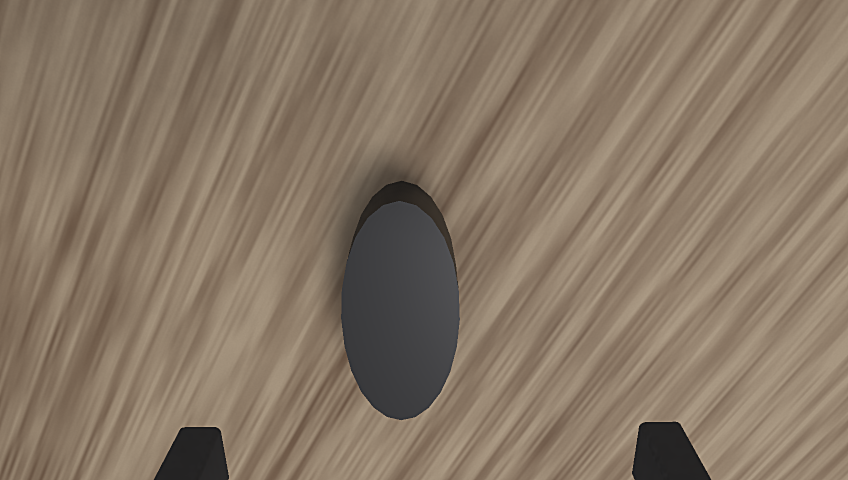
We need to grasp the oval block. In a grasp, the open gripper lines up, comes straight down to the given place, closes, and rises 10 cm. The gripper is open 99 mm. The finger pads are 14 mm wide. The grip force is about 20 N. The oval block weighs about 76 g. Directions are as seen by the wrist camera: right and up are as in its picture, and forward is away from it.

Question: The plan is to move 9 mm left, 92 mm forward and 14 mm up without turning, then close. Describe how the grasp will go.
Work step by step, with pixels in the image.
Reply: Open fingertips: [276, 336] and [531, 333]
Their height above the table: 30 mm
Way in: clear.
Between the pads: nothing. They close 6 mm short of it.
Answer: The fingers miss it, and close on air.

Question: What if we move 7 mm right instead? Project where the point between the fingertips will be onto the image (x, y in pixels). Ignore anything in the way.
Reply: [459, 451]

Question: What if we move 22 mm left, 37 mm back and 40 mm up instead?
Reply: [312, 300]

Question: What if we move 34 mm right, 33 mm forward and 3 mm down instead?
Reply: [544, 422]

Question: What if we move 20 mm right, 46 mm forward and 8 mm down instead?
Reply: [493, 428]

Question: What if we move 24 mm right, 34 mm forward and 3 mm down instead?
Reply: [511, 424]

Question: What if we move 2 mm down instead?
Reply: [429, 460]

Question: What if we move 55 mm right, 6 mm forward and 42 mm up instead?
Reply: [649, 278]
